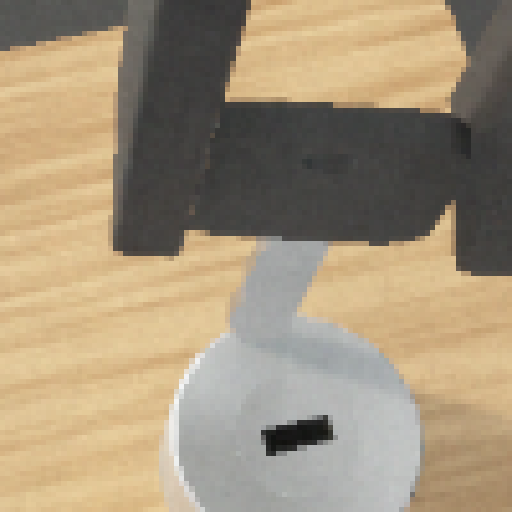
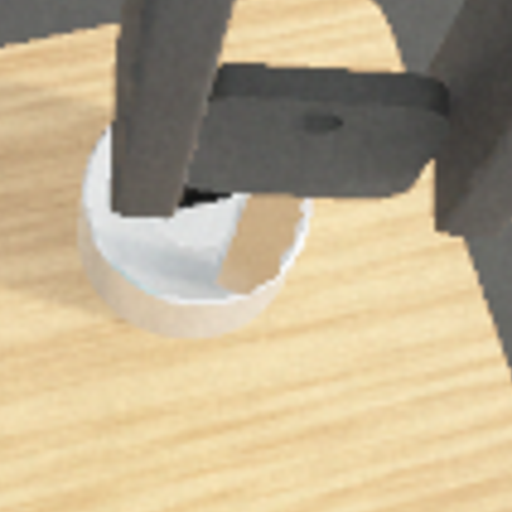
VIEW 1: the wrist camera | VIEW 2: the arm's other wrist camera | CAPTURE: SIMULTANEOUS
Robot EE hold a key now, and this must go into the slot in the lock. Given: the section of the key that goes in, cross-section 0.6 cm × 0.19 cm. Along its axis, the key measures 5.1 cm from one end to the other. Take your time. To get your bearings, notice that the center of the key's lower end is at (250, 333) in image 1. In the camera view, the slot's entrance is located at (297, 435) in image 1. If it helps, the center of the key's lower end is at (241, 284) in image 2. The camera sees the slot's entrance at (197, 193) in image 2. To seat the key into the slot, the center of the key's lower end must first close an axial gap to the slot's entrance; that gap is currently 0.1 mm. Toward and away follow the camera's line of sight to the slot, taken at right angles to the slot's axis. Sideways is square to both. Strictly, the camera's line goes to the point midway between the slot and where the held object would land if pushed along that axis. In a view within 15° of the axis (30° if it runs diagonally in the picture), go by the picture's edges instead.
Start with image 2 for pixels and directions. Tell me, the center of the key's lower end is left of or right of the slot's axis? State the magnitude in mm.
7.4 mm right
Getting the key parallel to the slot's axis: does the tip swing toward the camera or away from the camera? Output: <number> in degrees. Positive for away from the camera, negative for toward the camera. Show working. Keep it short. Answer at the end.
If it were straight, the key would be seen about 19° from end-on
It's seen about 19° from end-on
Its tail end leans 19 - 19 = 0°
Answer: 0
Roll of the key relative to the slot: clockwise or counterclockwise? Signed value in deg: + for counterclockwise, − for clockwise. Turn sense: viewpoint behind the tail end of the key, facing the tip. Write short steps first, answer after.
Across its tip, its midline runs from (232, 284) to (249, 285)
Matched to the slot, that would run from (232, 286) to (249, 283)
So it's rolled about 17° clockwise
Answer: -17
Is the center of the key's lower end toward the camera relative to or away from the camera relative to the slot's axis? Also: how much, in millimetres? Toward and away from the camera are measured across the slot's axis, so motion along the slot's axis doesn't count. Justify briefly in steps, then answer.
Image 2: tip at (241, 284), slot at (197, 193)
Image 1: tip at (250, 333), slot at (297, 435)
Let g be the gap along the axis, d the offset away from image 2's camera, and s the offset to the right in image 2
s ≈ 7.4 mm
In image 2 it looks -7.7 mm out along the axis: 0.37 g + 0.93 d - 0.05 s = -7.7
In image 1 it looks 6.0 mm out along the axis: 0.29 g - 0.93 d - 0.2 s = 6.0
Solving: g = 0.2 mm, d = -8.0 mm
Answer: 8.0 mm toward
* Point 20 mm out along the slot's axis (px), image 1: (333, 376)
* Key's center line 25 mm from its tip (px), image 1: (288, 244)
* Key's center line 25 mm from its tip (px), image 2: (276, 201)
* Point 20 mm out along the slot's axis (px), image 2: (220, 120)
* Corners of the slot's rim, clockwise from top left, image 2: (163, 189), (225, 175), (231, 198), (170, 212)
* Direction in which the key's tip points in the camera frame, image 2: [-0.02, 0.38, 0.92]
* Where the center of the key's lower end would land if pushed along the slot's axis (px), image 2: (240, 285)
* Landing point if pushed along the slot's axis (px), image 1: (250, 333)
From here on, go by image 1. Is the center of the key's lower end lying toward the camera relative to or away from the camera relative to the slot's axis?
Away
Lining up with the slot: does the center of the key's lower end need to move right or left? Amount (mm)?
8.4 mm right
